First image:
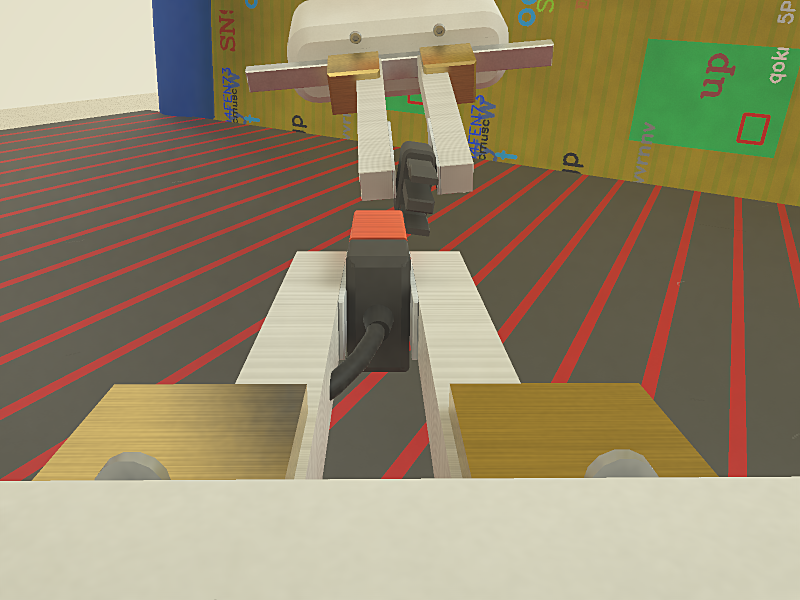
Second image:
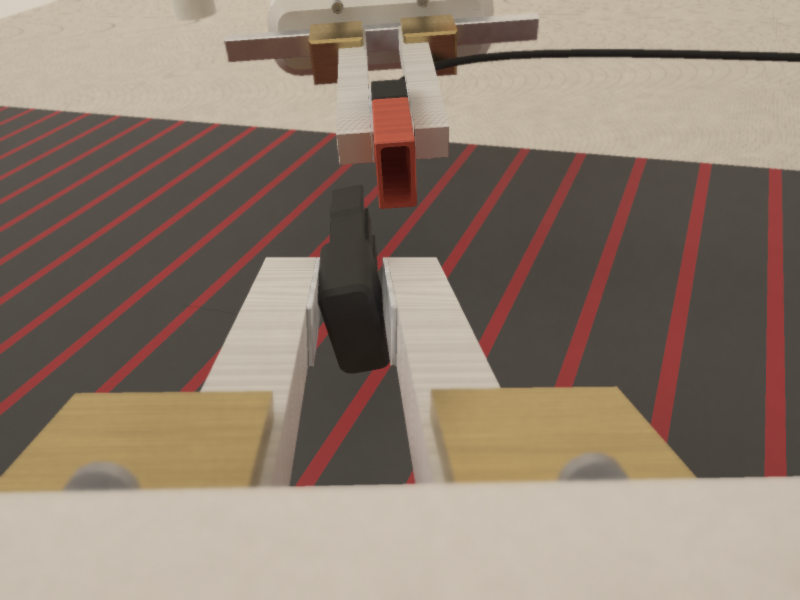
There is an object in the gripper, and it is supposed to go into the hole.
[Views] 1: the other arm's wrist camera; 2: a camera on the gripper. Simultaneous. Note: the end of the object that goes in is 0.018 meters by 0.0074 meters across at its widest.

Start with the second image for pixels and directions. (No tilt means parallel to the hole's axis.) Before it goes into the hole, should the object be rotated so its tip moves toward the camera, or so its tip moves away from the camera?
It should be rotated so its tip moves toward the camera.
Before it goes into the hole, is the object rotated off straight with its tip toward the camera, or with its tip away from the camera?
It's rotated with its tip away from the camera.
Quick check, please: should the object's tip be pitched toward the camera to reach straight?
Yes
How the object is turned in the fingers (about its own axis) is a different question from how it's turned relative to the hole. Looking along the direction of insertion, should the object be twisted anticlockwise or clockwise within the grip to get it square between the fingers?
clockwise
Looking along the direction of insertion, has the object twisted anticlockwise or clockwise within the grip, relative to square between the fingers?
anticlockwise
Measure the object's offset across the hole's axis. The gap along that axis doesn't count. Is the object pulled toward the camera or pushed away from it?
pulled
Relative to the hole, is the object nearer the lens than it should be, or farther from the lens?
Nearer
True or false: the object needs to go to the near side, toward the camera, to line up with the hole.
False
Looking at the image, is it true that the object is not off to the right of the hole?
Yes
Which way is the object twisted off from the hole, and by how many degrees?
Counterclockwise, 7.8°
